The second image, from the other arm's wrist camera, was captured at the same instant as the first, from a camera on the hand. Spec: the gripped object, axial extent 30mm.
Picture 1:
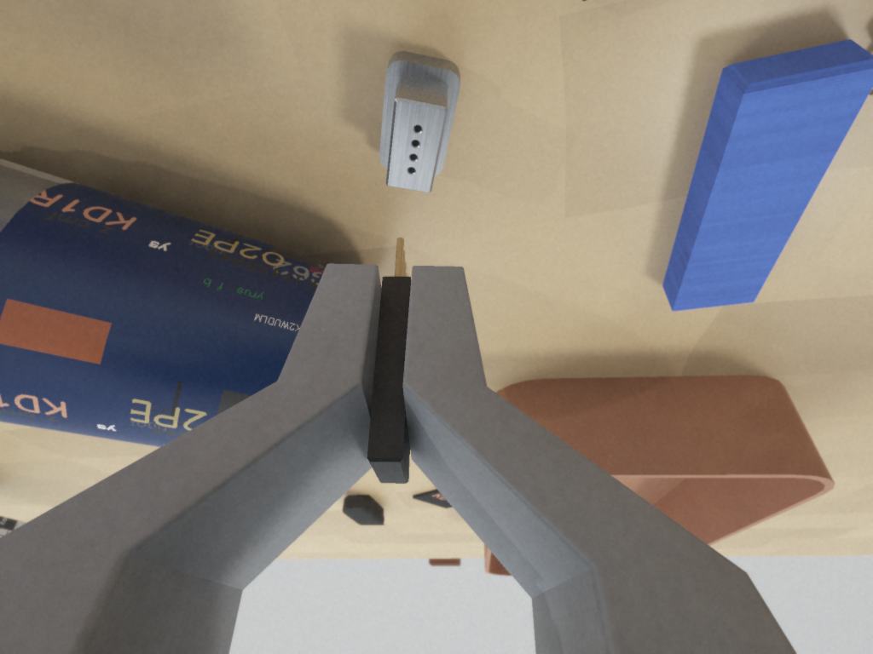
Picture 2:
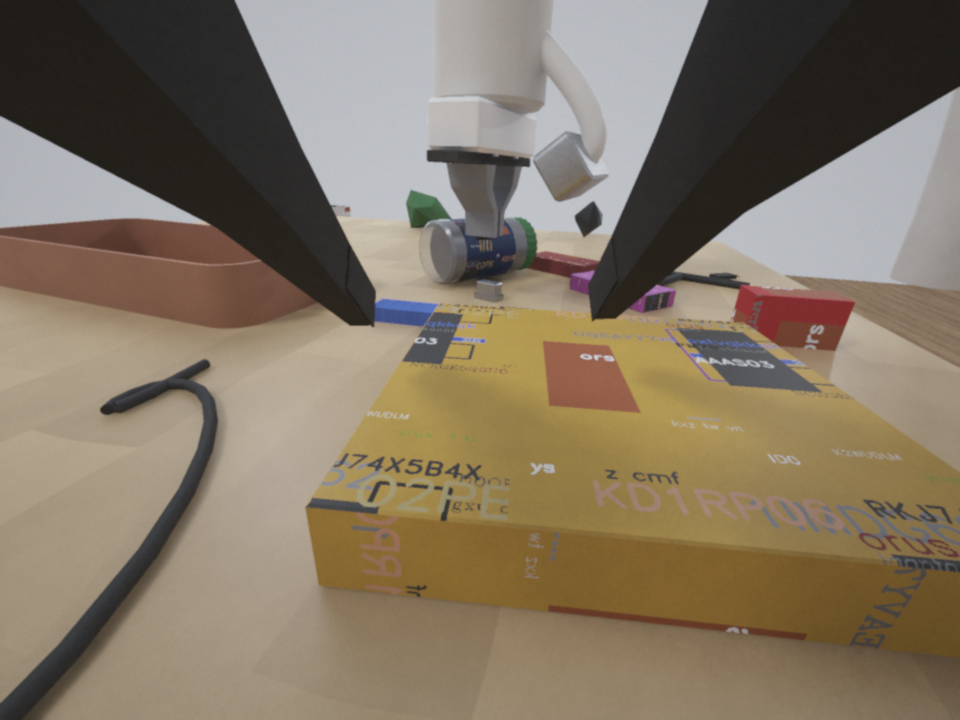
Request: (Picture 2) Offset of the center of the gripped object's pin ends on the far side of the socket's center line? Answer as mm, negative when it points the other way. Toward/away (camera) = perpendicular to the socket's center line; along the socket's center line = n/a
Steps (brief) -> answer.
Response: Picture 2: tip at (485, 250), socket at (489, 282)
Picture 1: tip at (402, 257), socket at (414, 151)
Let g be the gap along the axis, d the offset away from picture 2's camera, and s the offset to the right in picture 2
s ≈ -3.3 mm
In picture 2 it looks 21.2 mm out along the axis: 0.97 g + 0.24 d = 21.2
In picture 1 it looks -0.2 mm across the axis (right is positive): -0.86 d - 0.51 s = -0.2
Solving: g = 21.3 mm, d = 2.2 mm
Final answer: +2.2
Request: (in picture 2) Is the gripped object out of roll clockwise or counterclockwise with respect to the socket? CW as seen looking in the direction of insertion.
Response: Counterclockwise
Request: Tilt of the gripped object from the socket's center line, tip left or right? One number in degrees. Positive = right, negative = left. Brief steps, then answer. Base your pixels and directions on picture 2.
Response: Tip at (485, 250)
10 mm back along its center line: (485, 235)
If it were straight, that would be at (486, 235)
The difference has a component of 1.5 px left
At about 1.47 px/mm, that's 1.5 / 1.47 = 1.0 mm
Its rear end leans asin(1.0 / 10) = 6° that way, so its tip points right
Final answer: +6
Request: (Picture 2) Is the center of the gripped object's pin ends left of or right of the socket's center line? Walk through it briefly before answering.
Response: Tip at (485, 250), socket at (489, 282)
Gap along the axis ≈ 21.3 mm
Pushed straight in, it lands at (484, 281)
Its miss has a component of 4.7 px left
Scale that way ≈ 1.42 px/mm
Offset = 4.7 / 1.42 = 3.3 mm
Final answer: Left
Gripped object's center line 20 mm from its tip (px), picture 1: (394, 386)
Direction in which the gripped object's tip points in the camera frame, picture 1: [0.00, -0.86, 0.51]
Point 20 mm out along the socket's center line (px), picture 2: (490, 253)
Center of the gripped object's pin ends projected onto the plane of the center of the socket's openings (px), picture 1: (411, 171)
